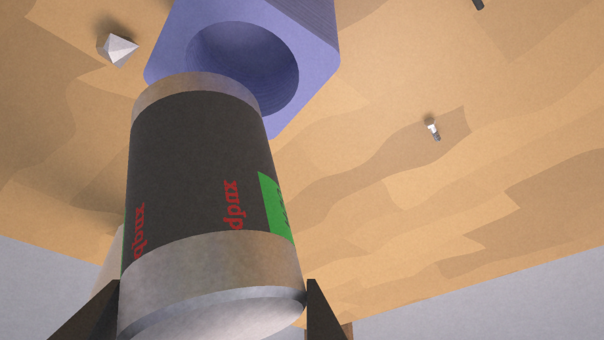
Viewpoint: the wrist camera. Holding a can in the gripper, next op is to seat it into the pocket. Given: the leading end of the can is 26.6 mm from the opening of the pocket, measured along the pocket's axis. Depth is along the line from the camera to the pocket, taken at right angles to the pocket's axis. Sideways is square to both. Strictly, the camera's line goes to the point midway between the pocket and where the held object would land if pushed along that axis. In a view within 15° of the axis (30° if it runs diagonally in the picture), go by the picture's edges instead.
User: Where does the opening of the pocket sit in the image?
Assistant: [242, 75]
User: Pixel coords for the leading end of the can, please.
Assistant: [199, 118]
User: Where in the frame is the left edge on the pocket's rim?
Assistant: [183, 56]
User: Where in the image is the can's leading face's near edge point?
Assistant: [209, 73]
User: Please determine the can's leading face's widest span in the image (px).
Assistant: 118
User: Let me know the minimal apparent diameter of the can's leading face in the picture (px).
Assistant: 82
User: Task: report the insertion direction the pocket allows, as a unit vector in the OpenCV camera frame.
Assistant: [-0.01, -0.73, 0.68]
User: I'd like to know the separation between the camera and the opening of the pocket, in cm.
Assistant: 17.5 cm
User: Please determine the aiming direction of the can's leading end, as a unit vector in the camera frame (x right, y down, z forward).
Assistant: [-0.27, -0.75, 0.60]
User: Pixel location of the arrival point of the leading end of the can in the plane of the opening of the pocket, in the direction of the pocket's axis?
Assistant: [211, 82]
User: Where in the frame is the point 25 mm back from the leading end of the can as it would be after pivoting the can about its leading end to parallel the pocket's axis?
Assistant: [185, 161]
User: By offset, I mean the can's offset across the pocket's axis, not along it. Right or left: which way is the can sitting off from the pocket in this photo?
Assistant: left
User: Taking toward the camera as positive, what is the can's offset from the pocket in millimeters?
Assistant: -9.3 mm
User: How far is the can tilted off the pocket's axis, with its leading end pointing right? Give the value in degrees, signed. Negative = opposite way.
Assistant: -15
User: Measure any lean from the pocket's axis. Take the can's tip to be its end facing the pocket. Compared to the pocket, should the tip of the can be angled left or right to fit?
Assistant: Right.
